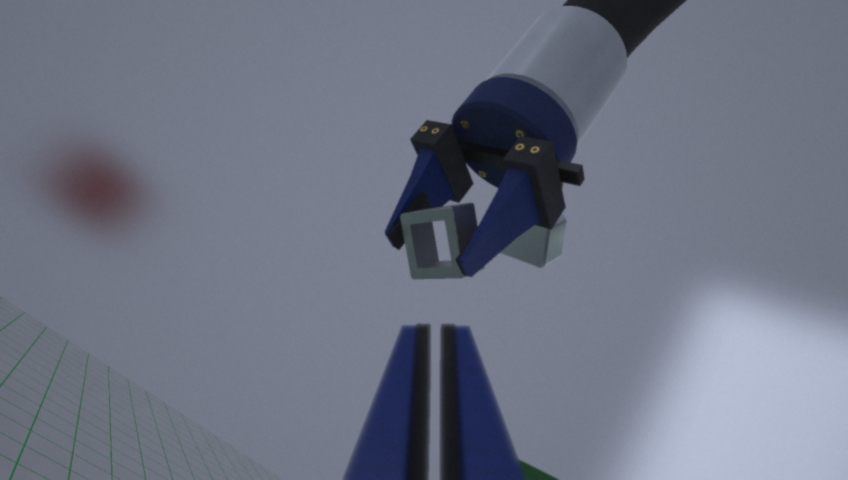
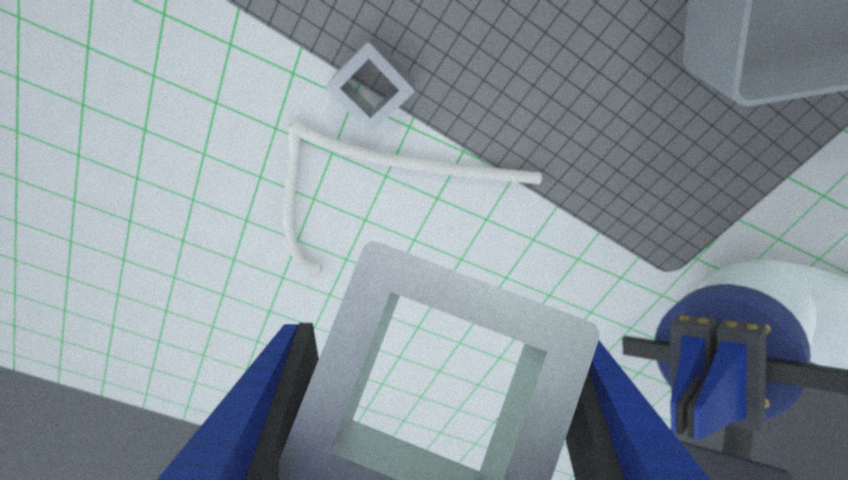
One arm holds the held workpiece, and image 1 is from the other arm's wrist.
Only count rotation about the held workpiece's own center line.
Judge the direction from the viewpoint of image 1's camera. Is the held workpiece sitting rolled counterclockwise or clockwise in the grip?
Counterclockwise
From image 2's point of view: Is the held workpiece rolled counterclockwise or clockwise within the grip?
Clockwise
